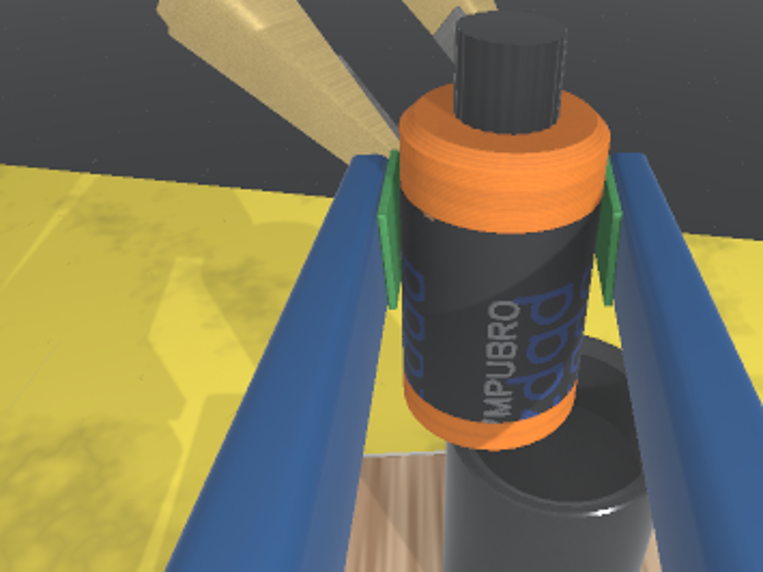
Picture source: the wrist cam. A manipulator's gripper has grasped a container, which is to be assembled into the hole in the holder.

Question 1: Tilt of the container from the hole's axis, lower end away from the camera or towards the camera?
Towards
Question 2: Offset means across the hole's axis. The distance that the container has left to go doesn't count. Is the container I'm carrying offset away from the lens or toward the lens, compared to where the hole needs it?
It's offset toward the lens.
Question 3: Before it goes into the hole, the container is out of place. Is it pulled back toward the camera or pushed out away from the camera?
Pulled back
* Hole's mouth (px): (562, 410)
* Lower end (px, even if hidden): (489, 391)
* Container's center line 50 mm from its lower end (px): (505, 125)
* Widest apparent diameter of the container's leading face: 146 px
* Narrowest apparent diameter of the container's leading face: 105 px
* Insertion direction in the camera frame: [-0.08, 0.82, 0.57]
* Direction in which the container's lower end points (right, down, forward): [-0.07, 0.86, 0.50]
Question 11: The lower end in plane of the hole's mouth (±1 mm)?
No
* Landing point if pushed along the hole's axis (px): (487, 421)
